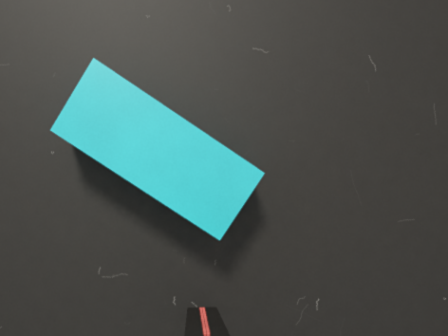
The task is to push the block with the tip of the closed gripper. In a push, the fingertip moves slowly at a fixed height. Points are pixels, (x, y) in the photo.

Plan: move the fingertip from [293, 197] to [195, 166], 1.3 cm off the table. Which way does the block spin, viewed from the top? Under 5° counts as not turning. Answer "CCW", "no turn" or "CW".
no turn
